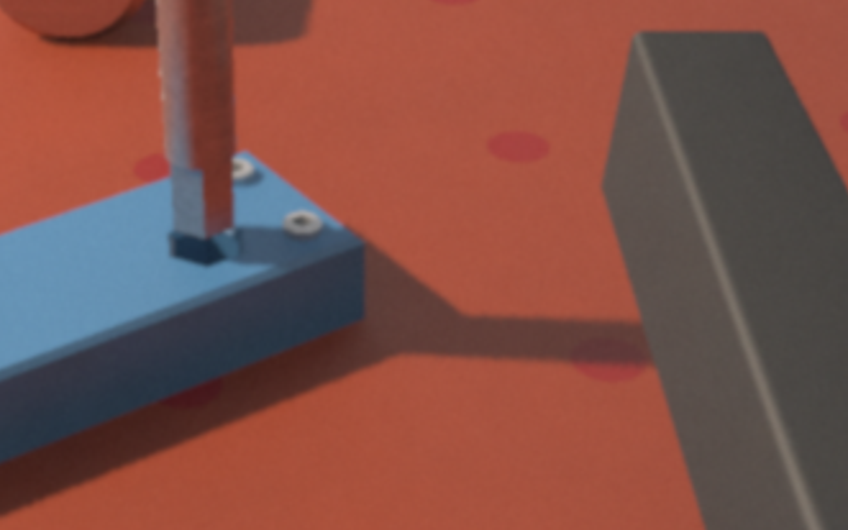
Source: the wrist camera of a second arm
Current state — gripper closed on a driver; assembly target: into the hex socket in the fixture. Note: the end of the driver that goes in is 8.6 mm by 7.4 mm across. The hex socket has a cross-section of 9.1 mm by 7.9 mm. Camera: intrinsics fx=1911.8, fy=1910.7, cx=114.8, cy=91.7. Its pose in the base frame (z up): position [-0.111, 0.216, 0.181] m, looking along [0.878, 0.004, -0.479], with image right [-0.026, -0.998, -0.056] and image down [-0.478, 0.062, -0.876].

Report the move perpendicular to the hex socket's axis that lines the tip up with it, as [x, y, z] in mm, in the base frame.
[0.1, -0.2, 0.0]

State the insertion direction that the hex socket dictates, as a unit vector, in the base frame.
[0.00, 0.00, -1.00]

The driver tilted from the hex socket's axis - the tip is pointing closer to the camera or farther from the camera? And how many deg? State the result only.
0 degrees

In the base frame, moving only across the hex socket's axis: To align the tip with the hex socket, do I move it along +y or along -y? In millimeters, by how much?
0.2 mm -y

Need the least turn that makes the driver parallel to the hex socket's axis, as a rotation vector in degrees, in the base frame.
[0, 0, 0]

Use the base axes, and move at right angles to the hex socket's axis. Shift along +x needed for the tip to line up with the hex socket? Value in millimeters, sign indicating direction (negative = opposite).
0.1

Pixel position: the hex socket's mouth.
x=206, y=243

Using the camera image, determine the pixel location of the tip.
x=203, y=222

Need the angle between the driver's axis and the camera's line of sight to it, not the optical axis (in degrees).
57

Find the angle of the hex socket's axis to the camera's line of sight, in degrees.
57

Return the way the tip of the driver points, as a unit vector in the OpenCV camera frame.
[0.06, 0.88, 0.48]

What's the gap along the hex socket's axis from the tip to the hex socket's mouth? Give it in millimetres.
3.0 mm

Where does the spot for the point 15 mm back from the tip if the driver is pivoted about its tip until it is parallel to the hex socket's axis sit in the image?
x=199, y=115

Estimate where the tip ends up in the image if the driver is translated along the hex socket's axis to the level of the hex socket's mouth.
x=204, y=243
